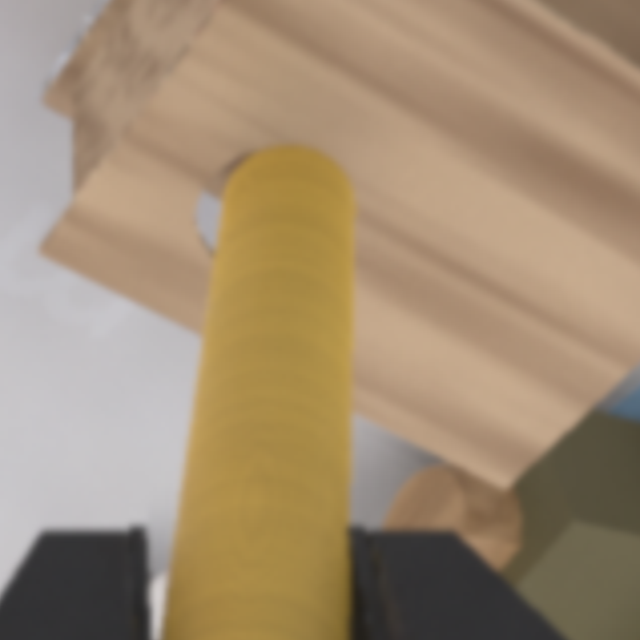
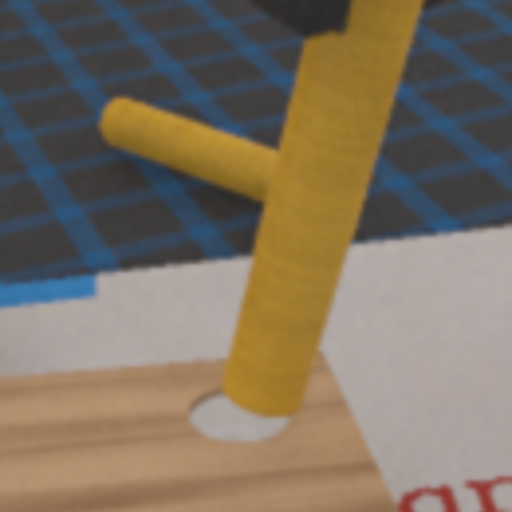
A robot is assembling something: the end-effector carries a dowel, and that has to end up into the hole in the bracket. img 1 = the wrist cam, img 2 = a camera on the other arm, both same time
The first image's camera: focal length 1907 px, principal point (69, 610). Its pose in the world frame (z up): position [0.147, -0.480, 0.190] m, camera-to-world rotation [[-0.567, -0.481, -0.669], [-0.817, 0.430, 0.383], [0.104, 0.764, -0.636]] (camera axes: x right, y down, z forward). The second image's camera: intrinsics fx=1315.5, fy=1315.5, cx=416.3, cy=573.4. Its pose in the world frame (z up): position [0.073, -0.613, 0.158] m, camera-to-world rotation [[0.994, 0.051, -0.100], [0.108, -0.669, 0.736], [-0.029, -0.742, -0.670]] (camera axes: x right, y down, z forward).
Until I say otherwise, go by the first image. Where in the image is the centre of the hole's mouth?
(274, 214)

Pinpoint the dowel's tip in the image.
(288, 207)

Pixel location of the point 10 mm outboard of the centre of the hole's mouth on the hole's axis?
(282, 272)

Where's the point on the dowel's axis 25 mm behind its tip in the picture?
(278, 326)

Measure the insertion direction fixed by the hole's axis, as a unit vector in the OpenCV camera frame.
[0.00, -0.73, 0.69]

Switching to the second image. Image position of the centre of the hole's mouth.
(239, 413)

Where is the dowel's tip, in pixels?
(262, 392)

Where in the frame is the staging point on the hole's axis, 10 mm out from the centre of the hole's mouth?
(239, 360)

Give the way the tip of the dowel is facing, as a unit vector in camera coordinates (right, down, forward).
[-0.29, 0.72, 0.63]

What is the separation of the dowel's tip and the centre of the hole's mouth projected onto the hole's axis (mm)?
7.1

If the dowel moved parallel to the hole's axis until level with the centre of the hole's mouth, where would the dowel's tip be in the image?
(262, 429)

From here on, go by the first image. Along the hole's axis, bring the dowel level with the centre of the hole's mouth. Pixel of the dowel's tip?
(283, 167)

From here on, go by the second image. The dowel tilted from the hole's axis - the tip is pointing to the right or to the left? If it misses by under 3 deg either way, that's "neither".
Left

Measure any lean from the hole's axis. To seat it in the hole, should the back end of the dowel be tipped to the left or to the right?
left

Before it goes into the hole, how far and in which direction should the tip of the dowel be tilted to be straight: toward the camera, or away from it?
2.0° toward the camera

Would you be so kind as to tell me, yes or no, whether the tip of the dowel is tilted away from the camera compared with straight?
Yes

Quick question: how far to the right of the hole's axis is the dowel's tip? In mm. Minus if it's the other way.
3.7

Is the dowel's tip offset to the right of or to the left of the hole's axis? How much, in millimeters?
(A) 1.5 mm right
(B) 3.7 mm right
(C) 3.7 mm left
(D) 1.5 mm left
B

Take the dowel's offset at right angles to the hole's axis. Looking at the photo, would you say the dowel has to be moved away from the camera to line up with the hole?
Yes

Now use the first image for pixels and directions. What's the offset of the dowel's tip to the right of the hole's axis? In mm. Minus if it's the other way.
1.5

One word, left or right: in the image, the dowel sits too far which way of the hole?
right
